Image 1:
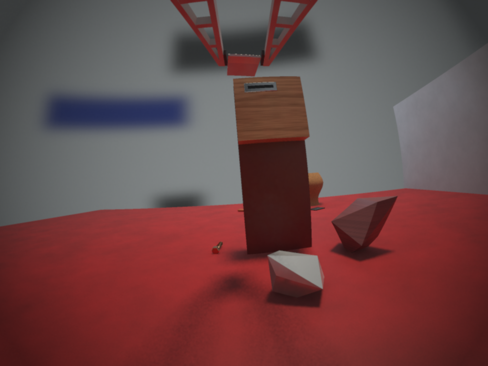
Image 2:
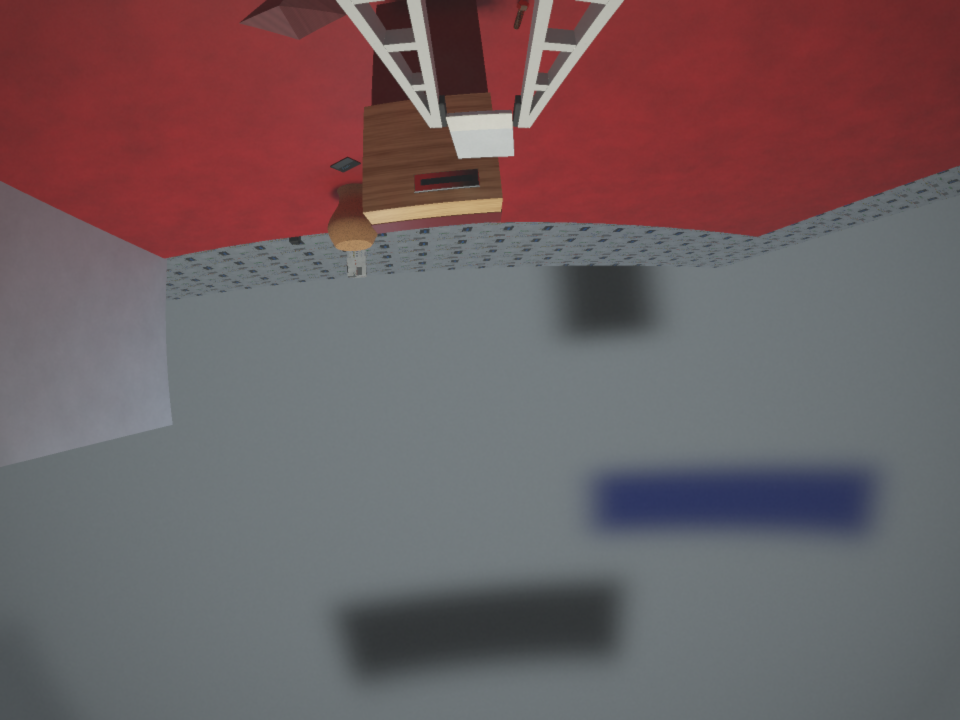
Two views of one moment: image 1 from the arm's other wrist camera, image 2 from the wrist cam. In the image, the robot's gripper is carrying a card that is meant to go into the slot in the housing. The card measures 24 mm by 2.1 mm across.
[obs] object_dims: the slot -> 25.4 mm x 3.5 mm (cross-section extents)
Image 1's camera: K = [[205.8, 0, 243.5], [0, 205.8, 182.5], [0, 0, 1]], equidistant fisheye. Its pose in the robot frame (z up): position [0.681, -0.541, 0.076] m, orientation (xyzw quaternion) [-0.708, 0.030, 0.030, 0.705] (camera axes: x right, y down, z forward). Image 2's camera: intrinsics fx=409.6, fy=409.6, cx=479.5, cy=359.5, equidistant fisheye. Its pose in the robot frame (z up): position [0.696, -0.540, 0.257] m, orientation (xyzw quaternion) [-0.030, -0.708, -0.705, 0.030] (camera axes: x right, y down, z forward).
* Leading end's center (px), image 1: (240, 74)
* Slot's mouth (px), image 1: (260, 86)
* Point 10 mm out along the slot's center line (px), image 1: (261, 82)
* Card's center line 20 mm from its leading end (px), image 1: (243, 63)
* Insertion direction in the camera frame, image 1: [0.00, 0.00, 1.00]
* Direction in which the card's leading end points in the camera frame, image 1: [-0.10, -0.03, 0.99]
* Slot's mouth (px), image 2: (446, 179)
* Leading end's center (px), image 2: (486, 155)
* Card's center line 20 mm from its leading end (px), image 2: (481, 130)
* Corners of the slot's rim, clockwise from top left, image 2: (420, 179), (472, 174), (472, 180), (420, 185)
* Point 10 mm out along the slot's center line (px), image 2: (444, 170)
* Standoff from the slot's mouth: 24.2 mm
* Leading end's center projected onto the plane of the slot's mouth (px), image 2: (485, 178)
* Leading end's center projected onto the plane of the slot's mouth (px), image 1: (241, 86)

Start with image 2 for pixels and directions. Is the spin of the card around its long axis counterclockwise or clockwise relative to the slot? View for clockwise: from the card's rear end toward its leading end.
Clockwise

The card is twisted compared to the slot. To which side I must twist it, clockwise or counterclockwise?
Counterclockwise

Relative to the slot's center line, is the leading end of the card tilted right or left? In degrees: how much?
6 degrees right

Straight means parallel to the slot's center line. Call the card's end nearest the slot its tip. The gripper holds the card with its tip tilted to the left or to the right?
The tip is tilted to the right.

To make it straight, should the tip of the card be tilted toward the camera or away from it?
The tip should be tilted 2° away from the camera.

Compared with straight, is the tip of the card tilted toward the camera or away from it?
The tip is tilted 2° toward the camera.

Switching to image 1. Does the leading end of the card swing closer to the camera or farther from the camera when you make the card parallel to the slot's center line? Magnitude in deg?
1 degree closer
